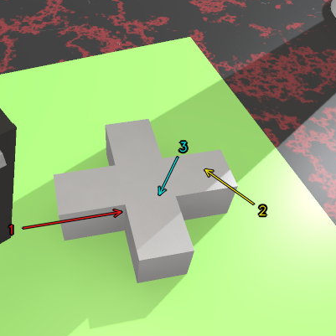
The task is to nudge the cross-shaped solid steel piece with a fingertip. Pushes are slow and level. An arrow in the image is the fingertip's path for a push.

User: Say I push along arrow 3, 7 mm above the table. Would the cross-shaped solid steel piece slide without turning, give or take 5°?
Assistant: No.
